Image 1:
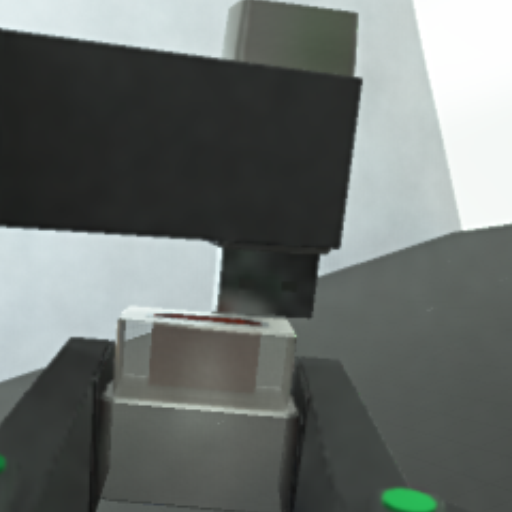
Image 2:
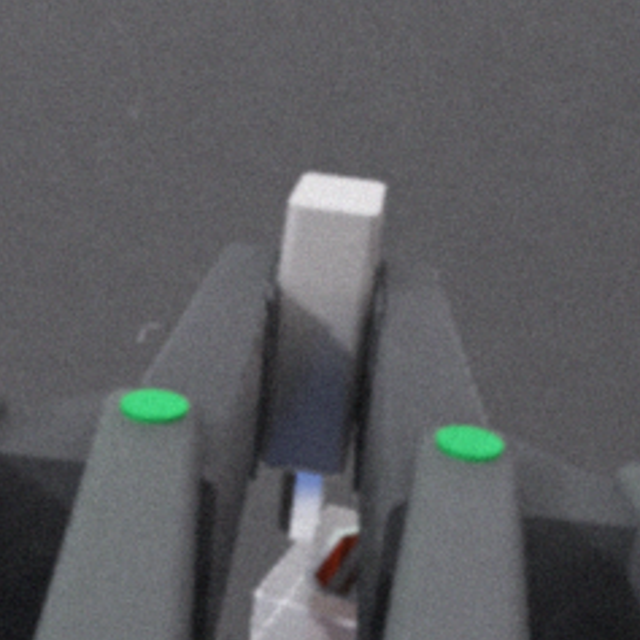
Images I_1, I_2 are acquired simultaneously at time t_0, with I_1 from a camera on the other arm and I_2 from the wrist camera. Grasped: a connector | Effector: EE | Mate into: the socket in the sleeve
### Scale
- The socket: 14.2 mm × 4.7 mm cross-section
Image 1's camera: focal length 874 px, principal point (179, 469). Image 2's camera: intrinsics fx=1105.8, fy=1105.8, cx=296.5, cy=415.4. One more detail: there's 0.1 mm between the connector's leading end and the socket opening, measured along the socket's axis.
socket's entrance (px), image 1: (207, 319)
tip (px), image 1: (260, 314)
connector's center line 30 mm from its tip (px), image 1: (284, 84)
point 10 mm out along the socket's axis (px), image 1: (214, 241)
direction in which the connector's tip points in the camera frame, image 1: [-0.08, 0.95, 0.31]
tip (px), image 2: (301, 510)
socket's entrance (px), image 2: (347, 560)
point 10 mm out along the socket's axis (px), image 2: (359, 481)
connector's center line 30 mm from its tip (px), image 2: (329, 271)
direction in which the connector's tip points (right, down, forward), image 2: [-0.10, 0.91, 0.41]
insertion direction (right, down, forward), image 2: [-0.10, 0.91, 0.41]
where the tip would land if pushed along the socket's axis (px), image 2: (301, 512)
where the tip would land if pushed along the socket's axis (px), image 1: (260, 315)
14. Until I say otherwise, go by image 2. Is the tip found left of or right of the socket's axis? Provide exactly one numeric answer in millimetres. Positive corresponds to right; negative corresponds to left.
-6.1
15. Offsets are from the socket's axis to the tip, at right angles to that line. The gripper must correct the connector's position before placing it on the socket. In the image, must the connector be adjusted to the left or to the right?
To the right
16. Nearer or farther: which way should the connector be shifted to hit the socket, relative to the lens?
Nearer
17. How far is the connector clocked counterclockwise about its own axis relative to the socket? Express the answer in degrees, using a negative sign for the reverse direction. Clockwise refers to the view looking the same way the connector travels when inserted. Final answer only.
14
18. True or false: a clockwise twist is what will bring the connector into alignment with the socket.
True
